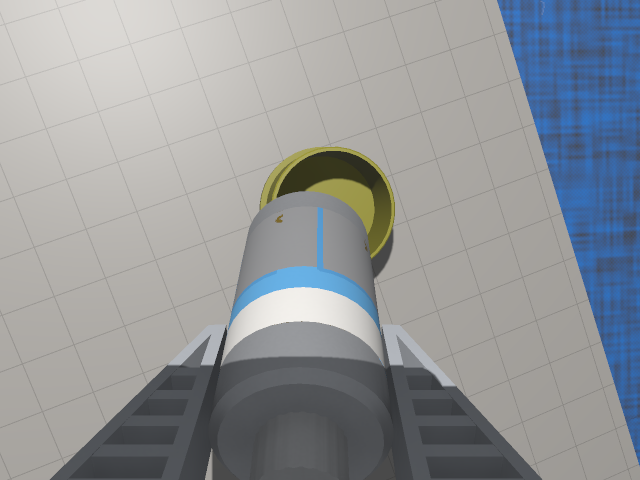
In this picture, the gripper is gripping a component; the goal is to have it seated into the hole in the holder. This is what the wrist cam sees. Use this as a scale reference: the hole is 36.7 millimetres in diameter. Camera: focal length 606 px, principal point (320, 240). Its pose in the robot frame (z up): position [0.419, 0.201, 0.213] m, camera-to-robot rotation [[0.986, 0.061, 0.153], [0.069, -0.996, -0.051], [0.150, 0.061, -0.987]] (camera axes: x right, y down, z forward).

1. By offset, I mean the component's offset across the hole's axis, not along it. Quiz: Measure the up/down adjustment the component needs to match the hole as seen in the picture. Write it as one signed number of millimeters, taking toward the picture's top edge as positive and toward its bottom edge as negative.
+9.3 mm

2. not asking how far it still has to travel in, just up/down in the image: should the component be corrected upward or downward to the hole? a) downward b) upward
b

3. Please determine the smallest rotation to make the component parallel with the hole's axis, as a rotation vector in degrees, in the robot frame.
[-28, 6, 0]

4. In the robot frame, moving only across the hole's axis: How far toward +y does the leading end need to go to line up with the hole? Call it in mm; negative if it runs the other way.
+10.0

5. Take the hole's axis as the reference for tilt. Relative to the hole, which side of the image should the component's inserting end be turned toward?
Left

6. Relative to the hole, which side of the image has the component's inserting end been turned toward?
Right

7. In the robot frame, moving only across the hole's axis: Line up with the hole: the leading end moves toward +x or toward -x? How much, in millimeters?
+x, 8.7 mm

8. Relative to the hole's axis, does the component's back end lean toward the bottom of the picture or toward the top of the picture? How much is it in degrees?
Down, 27°

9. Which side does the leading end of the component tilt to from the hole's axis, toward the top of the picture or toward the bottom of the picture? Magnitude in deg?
Up, 27°

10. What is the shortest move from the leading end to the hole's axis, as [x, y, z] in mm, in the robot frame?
[8.7, 10.0, 0.0]

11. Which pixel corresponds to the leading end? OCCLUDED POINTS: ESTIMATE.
(307, 242)

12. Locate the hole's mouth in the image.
(334, 210)

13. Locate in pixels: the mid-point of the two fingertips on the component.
(304, 345)

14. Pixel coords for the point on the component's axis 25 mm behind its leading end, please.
(306, 291)

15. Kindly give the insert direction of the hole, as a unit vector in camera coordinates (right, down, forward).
[-0.15, -0.06, 0.99]

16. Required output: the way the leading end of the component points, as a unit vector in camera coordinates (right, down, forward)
[0.00, -0.51, 0.86]

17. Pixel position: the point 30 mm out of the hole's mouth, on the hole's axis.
(354, 211)

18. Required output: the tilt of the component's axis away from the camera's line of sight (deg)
31°

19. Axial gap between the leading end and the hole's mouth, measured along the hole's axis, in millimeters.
Can't tell exactly when looking along the axis: probably 0 to 20 mm. A look from the side would help.

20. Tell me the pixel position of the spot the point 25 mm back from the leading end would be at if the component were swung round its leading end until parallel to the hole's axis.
(320, 248)

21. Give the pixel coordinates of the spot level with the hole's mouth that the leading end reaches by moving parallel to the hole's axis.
(304, 240)

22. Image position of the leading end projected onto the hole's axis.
(339, 210)
